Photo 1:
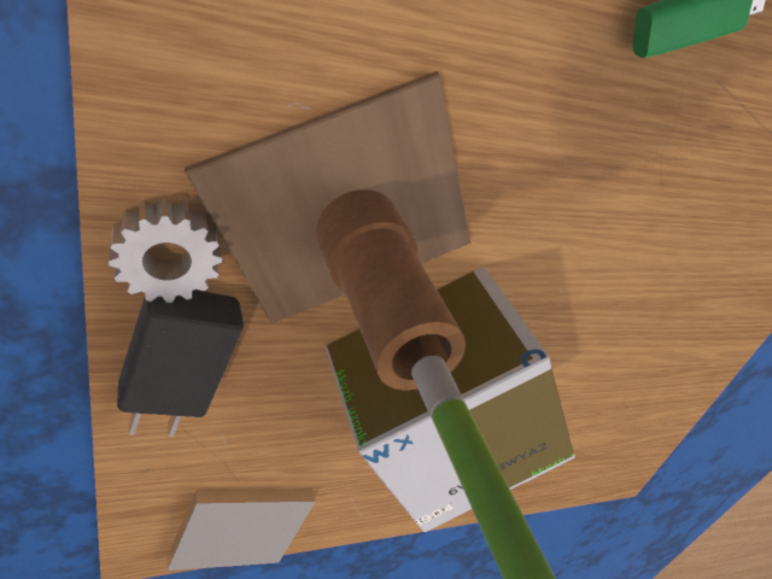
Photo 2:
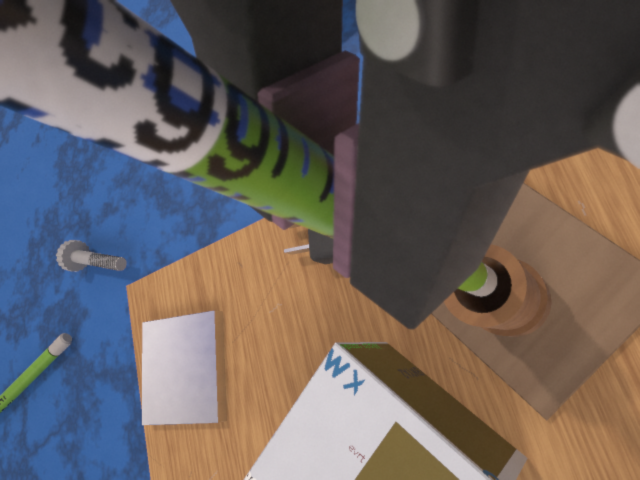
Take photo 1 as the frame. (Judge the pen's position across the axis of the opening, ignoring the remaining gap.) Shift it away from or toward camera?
Away
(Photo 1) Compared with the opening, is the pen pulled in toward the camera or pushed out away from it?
Pulled in
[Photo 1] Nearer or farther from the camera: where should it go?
farther
